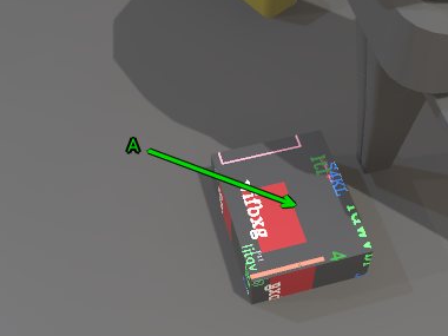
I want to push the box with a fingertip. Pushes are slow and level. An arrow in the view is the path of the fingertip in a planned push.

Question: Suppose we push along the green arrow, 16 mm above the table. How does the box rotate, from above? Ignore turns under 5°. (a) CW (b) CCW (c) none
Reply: a
